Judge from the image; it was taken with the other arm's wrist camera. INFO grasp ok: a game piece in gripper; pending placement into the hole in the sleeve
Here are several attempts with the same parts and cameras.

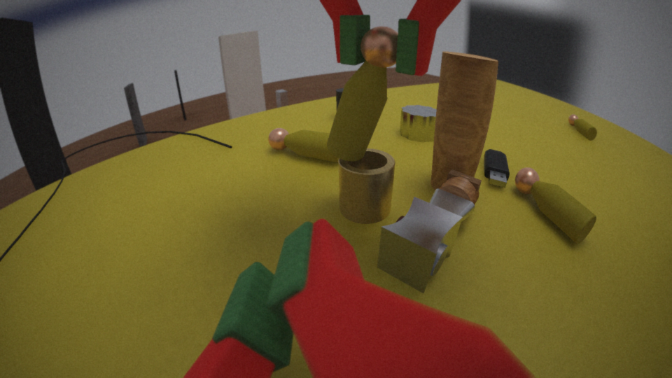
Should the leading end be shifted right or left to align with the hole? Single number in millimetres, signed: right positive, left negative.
10.5
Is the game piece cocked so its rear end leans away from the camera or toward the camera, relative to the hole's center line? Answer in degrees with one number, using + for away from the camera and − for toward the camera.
-11
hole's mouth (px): [366, 159]
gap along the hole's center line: 3.3 mm

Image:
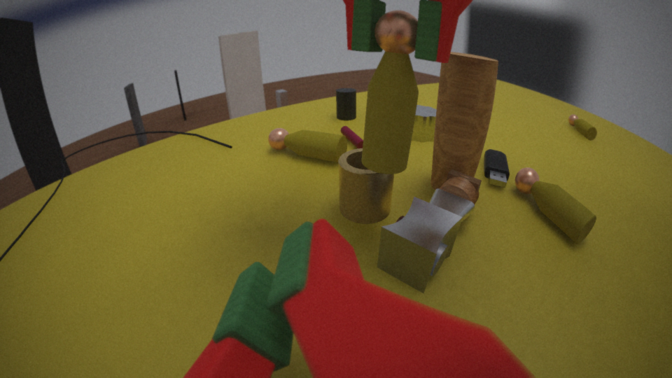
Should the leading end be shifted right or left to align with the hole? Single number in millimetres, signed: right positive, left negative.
-7.9
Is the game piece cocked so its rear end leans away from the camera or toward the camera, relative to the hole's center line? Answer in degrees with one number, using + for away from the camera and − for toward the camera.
2
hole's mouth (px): [366, 159]
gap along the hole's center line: 6.3 mm

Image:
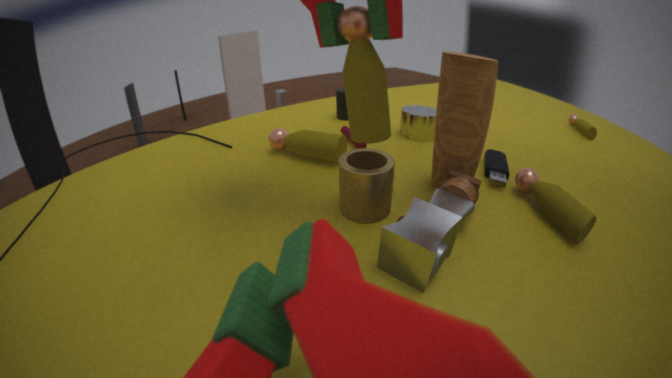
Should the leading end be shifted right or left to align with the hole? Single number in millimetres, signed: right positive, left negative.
-1.7
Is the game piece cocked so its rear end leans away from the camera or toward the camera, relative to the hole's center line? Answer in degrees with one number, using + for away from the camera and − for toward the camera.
5
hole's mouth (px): [366, 159]
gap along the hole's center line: 10.2 mm

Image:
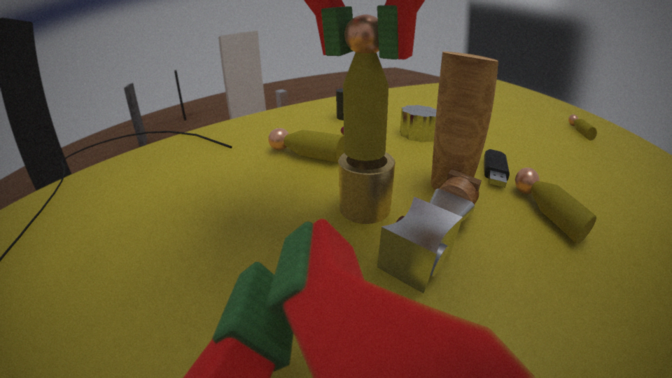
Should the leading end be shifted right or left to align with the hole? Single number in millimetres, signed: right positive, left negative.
1.1
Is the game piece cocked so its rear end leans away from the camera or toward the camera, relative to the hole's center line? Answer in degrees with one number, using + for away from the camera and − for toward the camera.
0
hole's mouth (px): [366, 159]
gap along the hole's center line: 4.9 mm

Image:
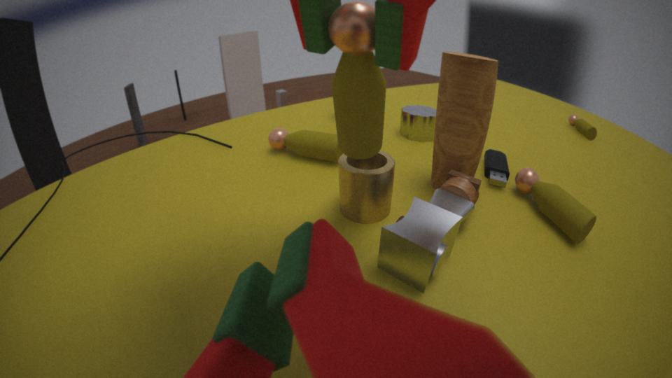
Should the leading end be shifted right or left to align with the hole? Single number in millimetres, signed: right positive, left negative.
3.3
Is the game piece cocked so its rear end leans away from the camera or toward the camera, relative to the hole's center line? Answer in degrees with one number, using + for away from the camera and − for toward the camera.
-25
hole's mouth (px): [366, 159]
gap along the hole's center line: 12.2 mm

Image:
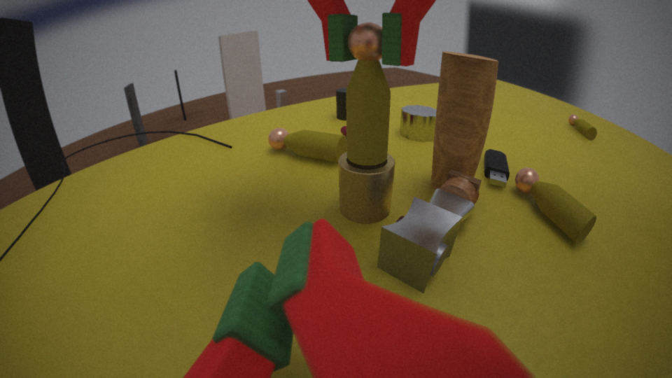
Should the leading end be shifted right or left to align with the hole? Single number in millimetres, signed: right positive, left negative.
0.0
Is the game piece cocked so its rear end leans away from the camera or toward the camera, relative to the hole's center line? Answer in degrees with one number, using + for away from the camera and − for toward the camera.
0
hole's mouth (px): [366, 159]
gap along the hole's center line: 1.6 mm

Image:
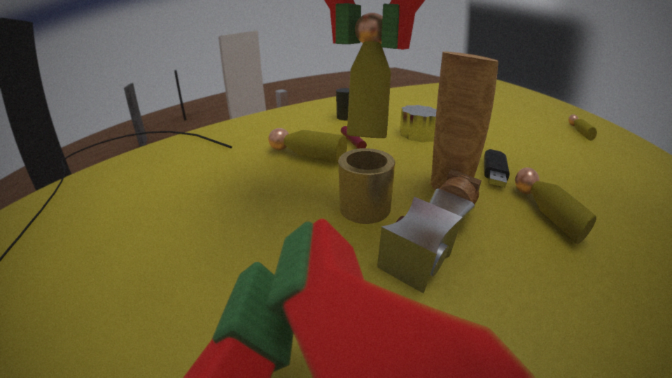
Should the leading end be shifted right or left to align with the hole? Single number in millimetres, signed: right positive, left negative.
0.4
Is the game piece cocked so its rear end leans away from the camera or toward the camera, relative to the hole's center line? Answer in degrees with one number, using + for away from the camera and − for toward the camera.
18
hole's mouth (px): [366, 159]
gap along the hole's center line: 10.2 mm

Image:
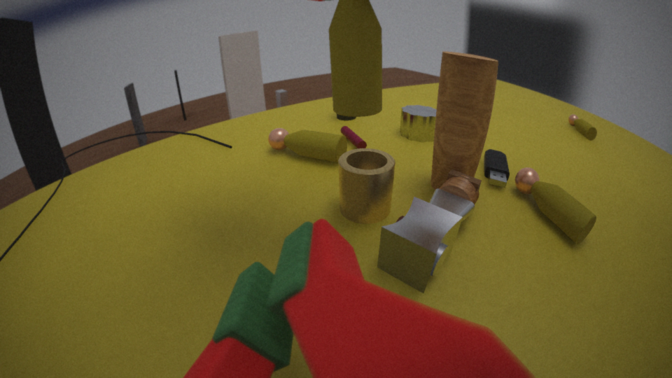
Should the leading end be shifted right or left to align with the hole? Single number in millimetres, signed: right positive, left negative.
4.4
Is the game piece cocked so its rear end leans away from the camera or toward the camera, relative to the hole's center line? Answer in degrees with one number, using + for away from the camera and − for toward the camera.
1
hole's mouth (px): [366, 159]
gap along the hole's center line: 28.7 mm
